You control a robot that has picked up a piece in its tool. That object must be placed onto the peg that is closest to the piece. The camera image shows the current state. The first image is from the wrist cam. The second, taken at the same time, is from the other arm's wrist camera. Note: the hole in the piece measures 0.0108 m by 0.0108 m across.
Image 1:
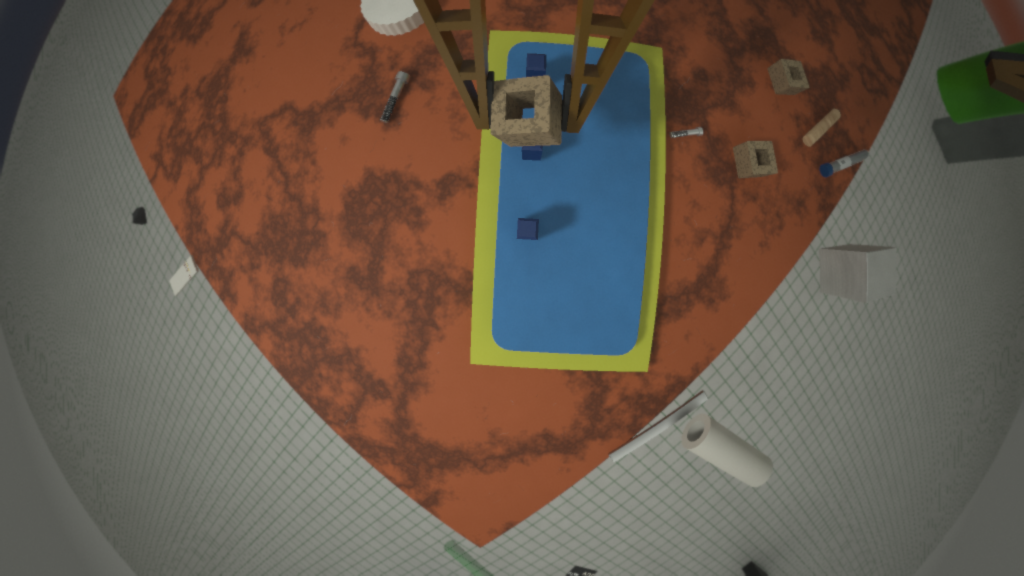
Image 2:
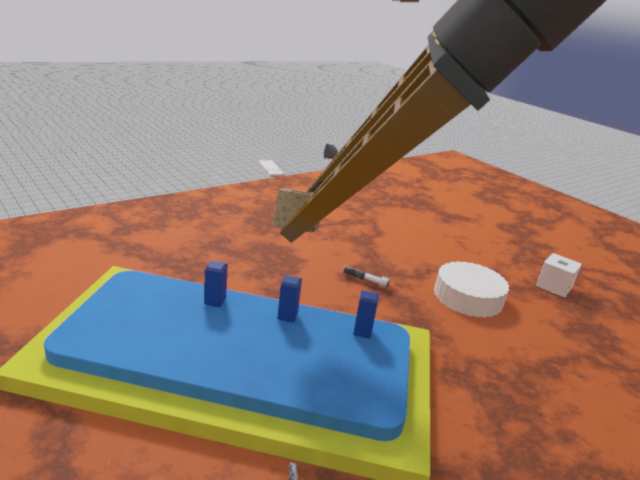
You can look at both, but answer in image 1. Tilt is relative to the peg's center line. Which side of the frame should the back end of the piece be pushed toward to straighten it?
Right
